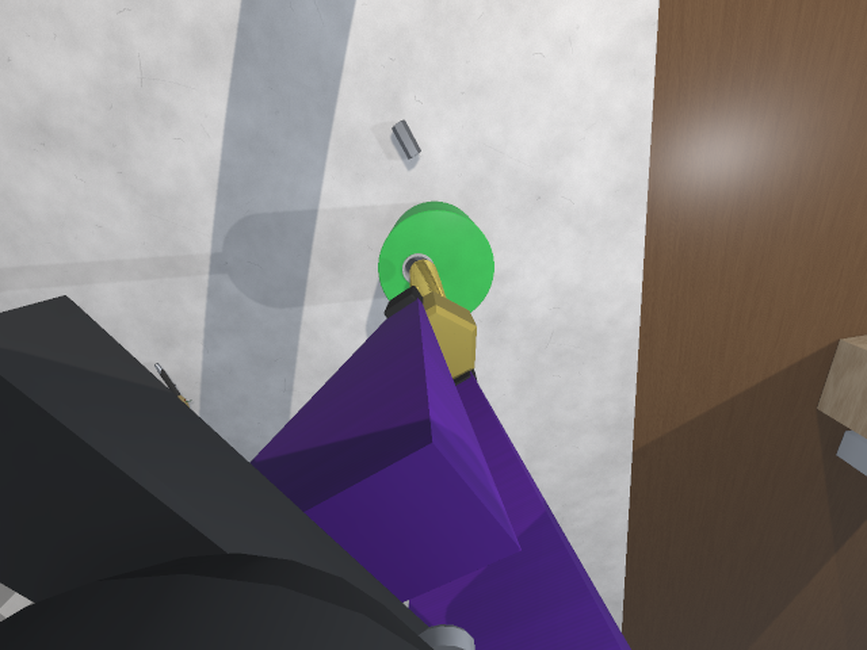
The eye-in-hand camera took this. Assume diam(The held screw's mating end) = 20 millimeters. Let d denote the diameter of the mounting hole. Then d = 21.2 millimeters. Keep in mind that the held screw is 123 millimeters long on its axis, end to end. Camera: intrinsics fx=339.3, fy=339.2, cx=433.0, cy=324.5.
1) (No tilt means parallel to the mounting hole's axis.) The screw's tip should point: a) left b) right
b

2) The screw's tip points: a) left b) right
a

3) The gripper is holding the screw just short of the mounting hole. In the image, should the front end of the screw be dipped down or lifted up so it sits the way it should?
up

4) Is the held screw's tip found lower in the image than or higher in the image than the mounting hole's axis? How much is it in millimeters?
higher, 2.0 mm

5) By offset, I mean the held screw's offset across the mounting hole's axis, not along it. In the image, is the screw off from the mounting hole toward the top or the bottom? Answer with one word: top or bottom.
top

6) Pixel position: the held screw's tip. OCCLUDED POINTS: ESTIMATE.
(423, 272)

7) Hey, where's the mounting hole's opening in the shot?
(418, 270)

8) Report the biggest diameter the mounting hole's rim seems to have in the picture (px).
28 px

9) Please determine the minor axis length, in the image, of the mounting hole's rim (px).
27 px

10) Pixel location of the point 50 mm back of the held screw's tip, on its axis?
(426, 293)

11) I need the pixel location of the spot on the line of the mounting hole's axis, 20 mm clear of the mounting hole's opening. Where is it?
(417, 277)

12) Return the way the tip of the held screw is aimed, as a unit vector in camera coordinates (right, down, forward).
[-0.07, -0.38, 0.92]

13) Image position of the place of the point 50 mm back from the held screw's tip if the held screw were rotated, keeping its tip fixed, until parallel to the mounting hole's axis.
(422, 296)

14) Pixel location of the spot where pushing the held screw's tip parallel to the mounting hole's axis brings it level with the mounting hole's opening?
(423, 267)
